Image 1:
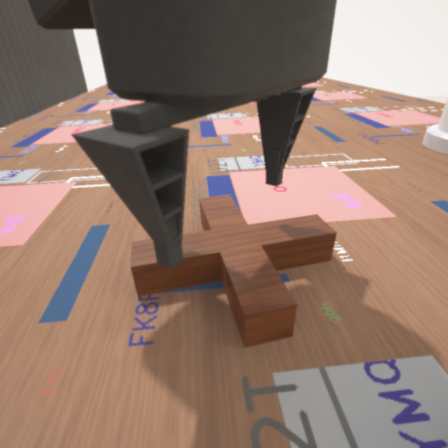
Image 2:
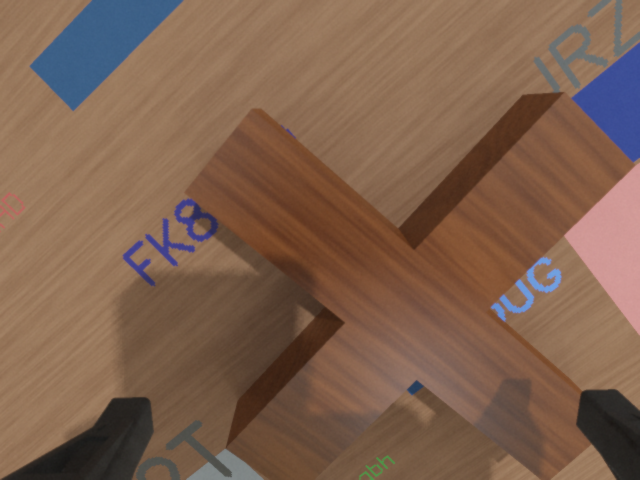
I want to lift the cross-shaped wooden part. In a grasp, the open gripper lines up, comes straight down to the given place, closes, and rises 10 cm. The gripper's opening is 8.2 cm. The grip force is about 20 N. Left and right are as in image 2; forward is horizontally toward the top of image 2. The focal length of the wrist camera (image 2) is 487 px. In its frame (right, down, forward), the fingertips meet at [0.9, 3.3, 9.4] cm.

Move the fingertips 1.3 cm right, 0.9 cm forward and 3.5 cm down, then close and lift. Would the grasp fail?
No.

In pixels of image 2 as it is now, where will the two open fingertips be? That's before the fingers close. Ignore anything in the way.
[245, 302] and [561, 297]

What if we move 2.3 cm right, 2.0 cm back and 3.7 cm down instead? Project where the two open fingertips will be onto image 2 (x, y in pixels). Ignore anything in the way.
[283, 395] and [578, 390]

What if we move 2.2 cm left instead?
[37, 416] and [465, 409]

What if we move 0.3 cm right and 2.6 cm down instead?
[199, 349] and [533, 344]
